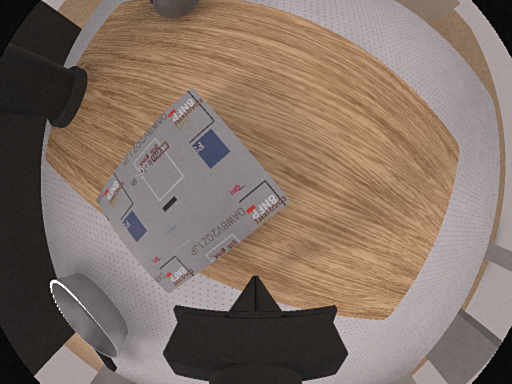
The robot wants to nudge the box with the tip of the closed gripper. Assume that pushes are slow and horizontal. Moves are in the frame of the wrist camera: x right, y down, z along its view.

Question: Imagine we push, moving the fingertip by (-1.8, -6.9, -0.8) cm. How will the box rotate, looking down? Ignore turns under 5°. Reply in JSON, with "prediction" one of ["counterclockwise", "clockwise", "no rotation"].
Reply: {"prediction": "counterclockwise"}
